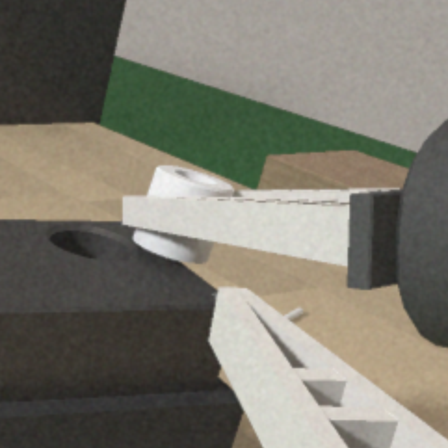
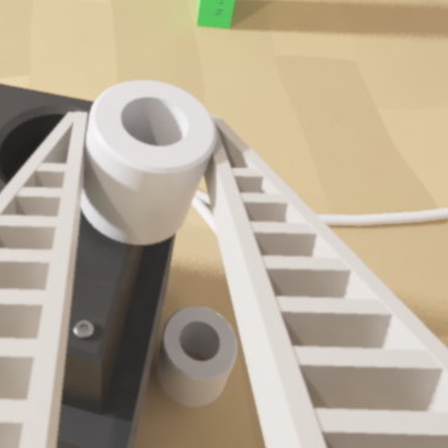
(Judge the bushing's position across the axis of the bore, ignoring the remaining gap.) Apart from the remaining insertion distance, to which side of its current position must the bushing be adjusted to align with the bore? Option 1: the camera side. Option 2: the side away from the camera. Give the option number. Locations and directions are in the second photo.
2

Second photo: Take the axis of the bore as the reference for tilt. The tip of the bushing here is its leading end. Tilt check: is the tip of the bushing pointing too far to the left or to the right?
left

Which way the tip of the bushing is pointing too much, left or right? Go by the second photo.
It points too much to the left.

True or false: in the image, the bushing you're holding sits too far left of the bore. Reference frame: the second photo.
False

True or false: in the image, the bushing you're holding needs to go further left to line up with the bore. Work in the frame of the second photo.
True

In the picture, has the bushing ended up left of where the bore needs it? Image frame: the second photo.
No
